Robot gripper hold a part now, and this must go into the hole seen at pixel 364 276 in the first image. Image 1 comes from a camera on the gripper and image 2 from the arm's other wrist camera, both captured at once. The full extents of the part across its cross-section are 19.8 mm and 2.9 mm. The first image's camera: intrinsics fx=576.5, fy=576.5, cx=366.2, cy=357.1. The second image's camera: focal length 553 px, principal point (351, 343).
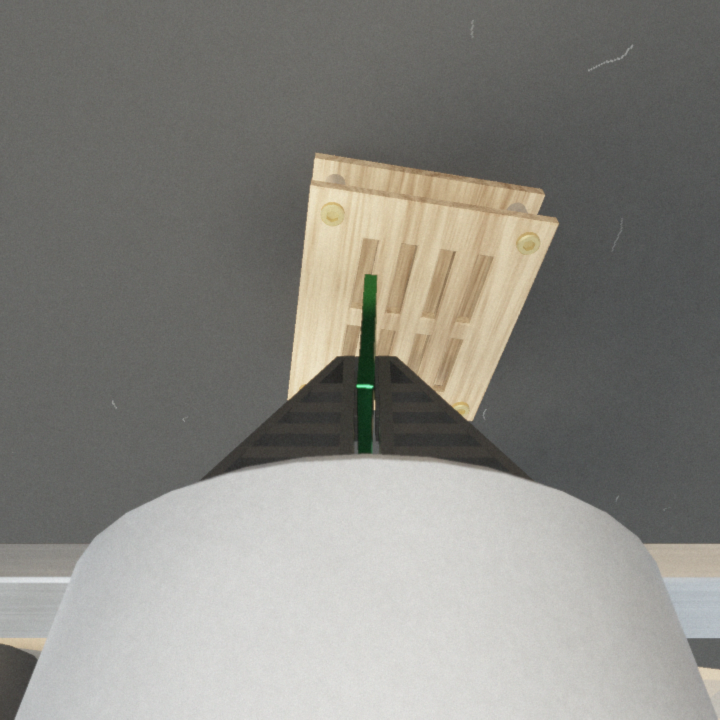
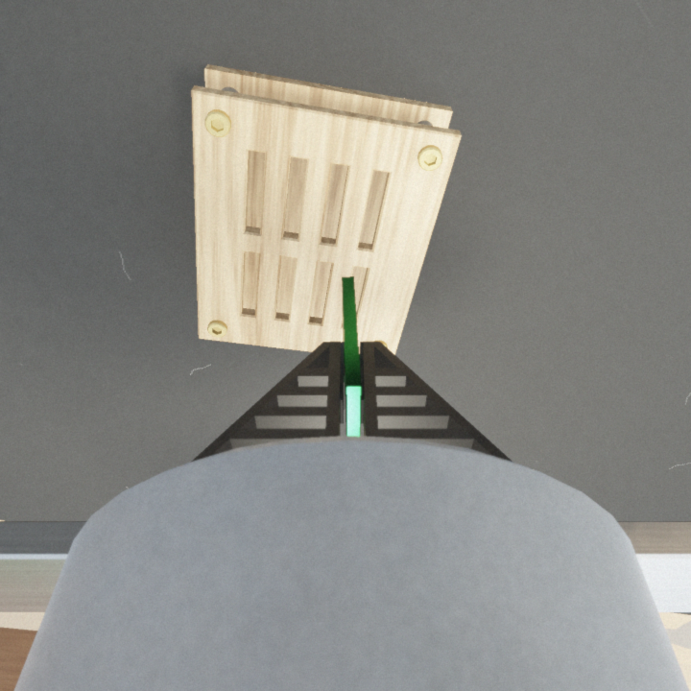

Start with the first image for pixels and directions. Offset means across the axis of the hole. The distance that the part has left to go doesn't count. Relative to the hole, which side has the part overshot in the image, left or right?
Right

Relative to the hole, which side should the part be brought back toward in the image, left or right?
Left

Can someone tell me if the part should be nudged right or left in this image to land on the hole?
It should be nudged left.

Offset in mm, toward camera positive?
-3.5 mm

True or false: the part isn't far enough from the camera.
False

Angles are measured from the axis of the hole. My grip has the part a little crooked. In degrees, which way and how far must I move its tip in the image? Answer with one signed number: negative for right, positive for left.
2°

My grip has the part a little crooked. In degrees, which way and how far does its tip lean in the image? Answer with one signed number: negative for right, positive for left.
-2°

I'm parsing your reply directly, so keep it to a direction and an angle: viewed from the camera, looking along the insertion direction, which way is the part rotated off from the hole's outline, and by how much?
counterclockwise 9°

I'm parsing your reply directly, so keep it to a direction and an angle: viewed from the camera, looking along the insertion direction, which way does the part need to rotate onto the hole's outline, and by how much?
clockwise 9°

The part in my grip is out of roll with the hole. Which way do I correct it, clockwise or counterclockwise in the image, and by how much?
Clockwise, by 9°.
